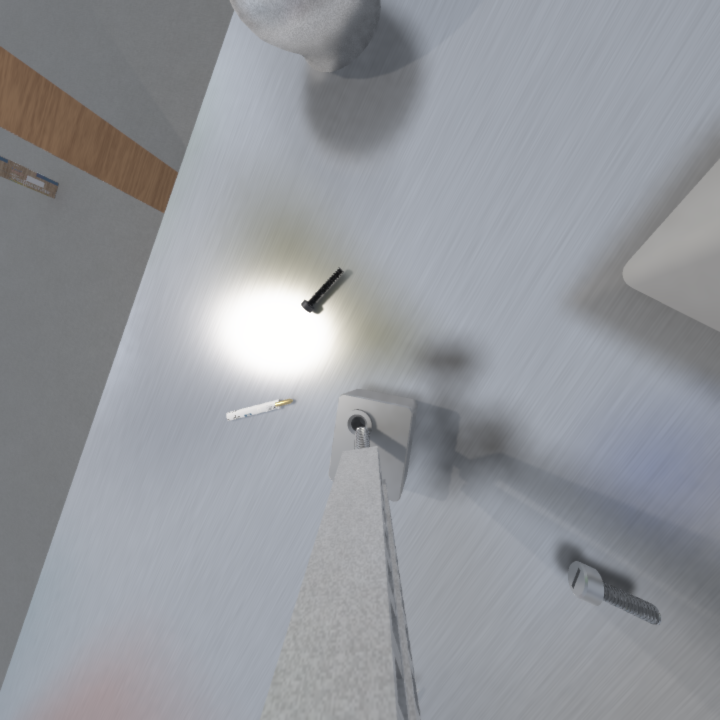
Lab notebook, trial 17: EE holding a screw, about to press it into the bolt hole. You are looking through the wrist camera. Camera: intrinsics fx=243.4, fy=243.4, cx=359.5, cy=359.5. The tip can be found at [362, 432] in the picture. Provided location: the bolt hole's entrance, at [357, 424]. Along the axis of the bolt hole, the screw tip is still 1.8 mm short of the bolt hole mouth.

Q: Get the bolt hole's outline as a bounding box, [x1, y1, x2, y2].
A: [350, 417, 364, 432]
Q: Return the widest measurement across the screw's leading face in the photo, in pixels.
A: 14 px
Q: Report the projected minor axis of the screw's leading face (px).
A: 11 px
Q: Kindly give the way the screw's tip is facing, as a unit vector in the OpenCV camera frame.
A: [0.02, -0.37, 0.93]
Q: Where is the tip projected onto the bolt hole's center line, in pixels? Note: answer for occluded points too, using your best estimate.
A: [356, 425]
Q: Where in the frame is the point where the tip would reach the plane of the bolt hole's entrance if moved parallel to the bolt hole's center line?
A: [363, 431]
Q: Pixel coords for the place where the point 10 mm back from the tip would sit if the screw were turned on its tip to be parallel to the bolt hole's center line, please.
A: [356, 438]
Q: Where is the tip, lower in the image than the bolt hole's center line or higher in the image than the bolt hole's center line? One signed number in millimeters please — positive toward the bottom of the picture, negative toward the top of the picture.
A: 3.4
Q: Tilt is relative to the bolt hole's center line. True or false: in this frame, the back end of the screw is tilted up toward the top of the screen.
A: False
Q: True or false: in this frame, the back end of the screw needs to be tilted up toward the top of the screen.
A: True
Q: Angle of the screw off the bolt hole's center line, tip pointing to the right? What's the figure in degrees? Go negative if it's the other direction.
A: -16
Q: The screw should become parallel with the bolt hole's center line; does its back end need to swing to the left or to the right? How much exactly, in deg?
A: Left, 16°
